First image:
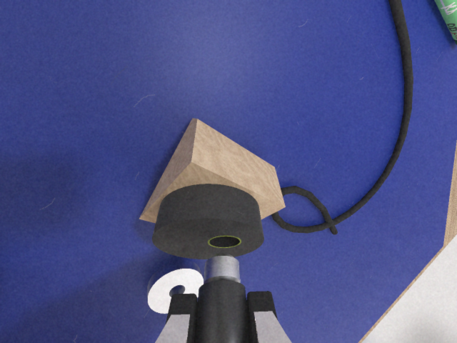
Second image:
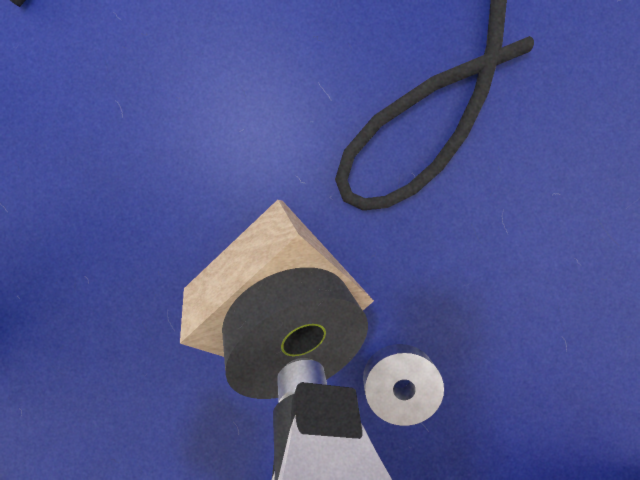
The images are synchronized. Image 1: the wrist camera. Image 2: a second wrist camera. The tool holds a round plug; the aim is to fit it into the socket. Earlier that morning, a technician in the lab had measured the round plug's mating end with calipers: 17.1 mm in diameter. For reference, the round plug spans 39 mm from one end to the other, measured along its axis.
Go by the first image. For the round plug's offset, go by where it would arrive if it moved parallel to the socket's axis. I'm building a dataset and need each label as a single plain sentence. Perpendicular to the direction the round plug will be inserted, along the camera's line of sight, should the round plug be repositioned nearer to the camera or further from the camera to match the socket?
It should be repositioned further from the camera.
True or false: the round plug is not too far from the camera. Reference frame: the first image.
True
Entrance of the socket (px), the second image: (304, 340)
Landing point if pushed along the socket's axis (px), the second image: (292, 345)
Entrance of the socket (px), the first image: (224, 242)
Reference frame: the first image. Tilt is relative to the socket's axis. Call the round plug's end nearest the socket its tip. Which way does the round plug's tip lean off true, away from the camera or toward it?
Away
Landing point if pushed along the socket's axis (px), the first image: (221, 239)
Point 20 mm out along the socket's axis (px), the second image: (322, 387)
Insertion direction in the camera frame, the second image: [-0.36, -0.52, 0.77]
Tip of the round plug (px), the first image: (221, 258)
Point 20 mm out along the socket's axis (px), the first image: (225, 282)
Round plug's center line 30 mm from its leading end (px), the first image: (222, 337)
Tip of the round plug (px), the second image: (300, 368)
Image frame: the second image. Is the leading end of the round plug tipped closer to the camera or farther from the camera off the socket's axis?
Farther
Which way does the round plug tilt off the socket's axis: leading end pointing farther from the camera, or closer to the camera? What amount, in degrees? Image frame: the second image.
Farther, 4.2 degrees
